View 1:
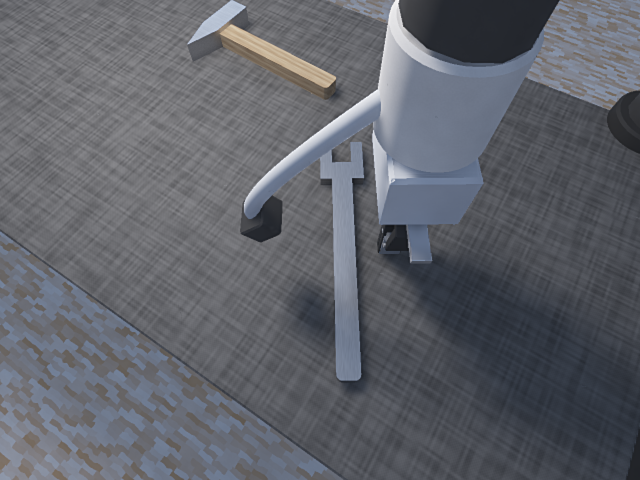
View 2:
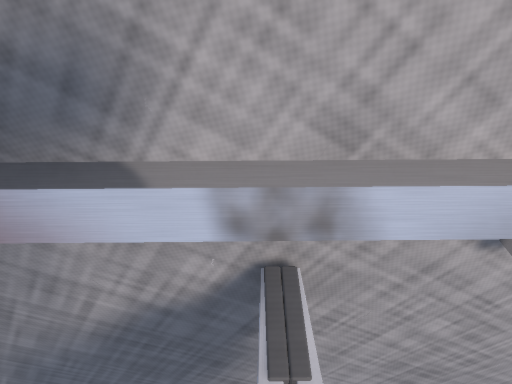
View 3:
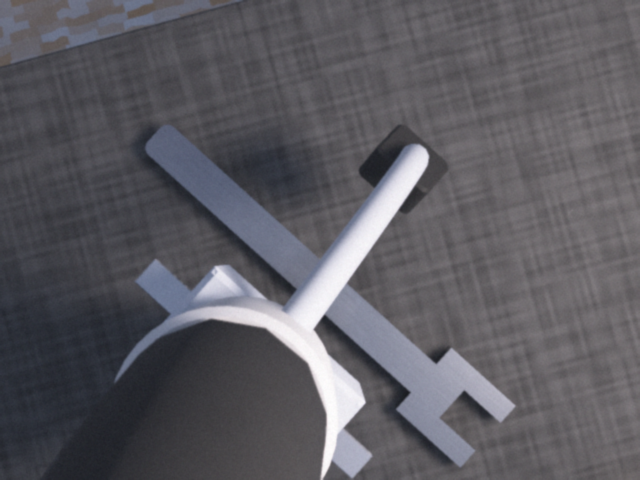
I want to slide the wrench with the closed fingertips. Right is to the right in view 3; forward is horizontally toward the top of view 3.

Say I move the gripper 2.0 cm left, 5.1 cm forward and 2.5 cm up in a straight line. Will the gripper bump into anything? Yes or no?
No
